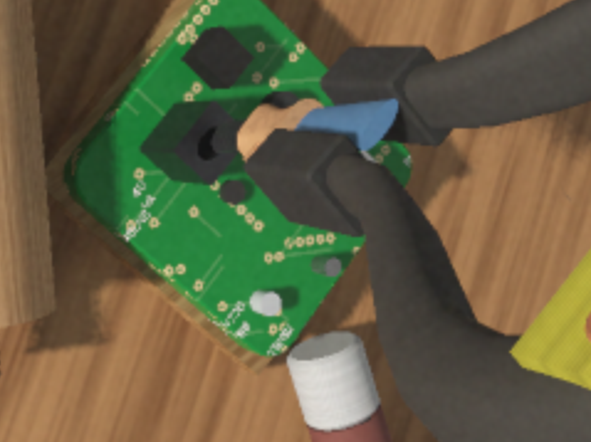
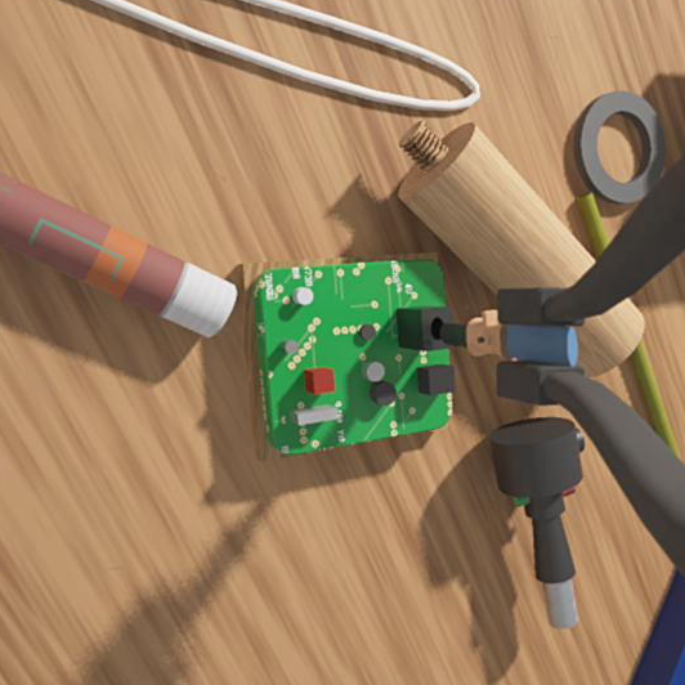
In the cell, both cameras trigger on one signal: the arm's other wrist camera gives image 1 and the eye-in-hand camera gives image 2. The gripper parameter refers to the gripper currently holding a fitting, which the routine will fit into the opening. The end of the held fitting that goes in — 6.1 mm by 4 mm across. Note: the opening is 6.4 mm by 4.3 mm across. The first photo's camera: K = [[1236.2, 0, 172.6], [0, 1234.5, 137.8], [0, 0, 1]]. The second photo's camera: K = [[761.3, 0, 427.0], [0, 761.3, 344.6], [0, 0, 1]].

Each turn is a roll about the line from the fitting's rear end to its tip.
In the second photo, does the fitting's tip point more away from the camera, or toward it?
Away
